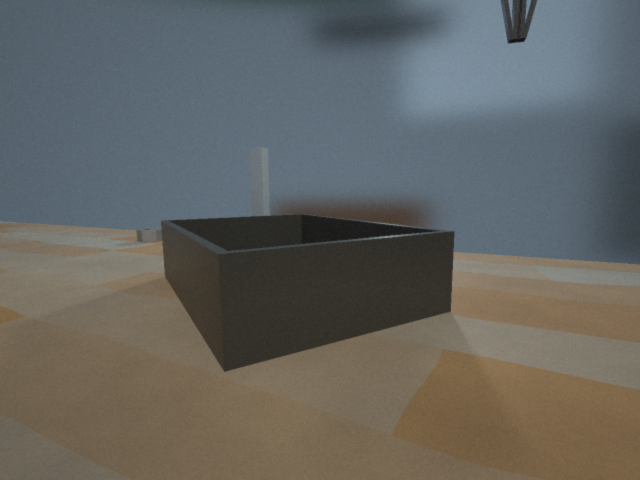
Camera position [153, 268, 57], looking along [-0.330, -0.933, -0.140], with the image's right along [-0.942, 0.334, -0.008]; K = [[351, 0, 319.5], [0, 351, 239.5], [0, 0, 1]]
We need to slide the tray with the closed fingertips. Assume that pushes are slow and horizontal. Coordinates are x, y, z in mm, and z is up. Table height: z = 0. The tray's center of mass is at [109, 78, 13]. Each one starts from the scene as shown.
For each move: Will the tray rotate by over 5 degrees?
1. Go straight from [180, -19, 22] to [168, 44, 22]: Yes.
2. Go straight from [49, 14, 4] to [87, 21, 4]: Yes.
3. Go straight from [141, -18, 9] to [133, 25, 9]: No.
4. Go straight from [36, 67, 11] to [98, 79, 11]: No.
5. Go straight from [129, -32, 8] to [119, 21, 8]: No.
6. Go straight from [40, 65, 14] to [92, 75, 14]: No.
